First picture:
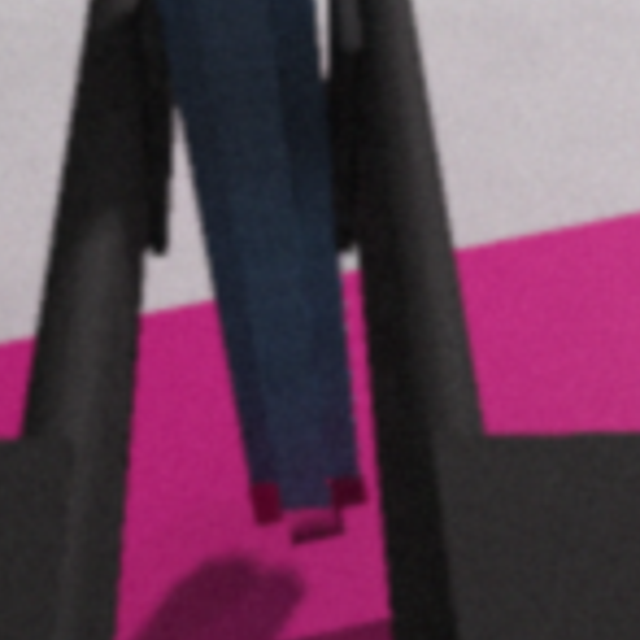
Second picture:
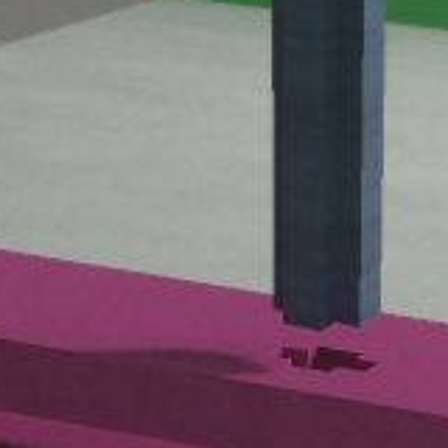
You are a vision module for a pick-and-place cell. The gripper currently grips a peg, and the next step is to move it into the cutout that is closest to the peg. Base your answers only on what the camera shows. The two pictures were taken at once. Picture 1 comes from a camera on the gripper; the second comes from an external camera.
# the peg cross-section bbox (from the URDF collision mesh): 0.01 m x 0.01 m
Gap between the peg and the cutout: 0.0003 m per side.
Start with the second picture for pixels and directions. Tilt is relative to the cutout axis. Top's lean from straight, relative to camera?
11° toward the camera.

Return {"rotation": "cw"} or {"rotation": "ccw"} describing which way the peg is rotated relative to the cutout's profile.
{"rotation": "cw"}

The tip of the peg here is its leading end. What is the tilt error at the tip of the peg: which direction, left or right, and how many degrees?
Right, 5°

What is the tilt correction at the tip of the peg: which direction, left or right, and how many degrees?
Left, 5°

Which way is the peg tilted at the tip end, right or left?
Right
